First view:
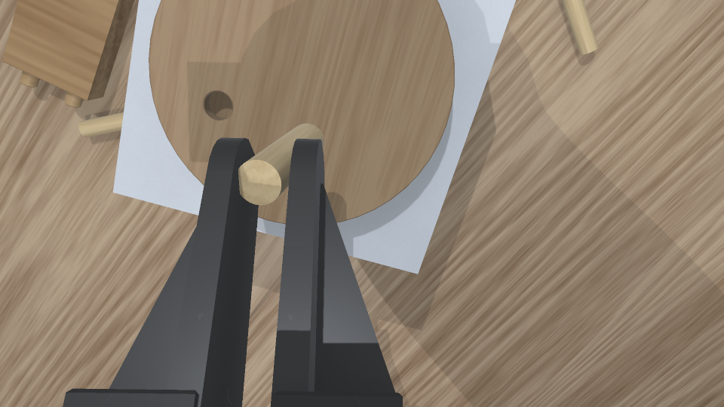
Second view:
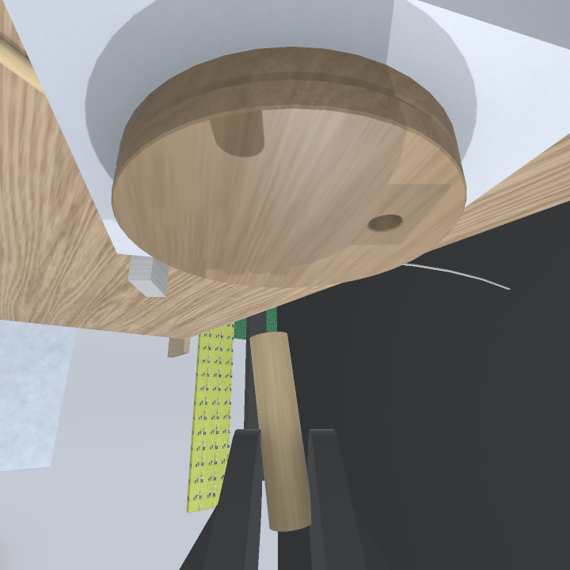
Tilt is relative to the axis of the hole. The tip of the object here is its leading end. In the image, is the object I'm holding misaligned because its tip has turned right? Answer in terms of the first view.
Yes
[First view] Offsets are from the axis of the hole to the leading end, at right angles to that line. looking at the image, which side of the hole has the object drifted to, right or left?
right
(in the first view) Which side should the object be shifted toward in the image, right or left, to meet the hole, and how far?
Left, 29.3 mm
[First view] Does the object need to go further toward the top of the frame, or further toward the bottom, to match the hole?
Further toward the top
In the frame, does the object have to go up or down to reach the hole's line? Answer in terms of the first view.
It has to go up in the frame.
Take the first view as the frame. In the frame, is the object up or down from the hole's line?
It's down from the line in the frame.
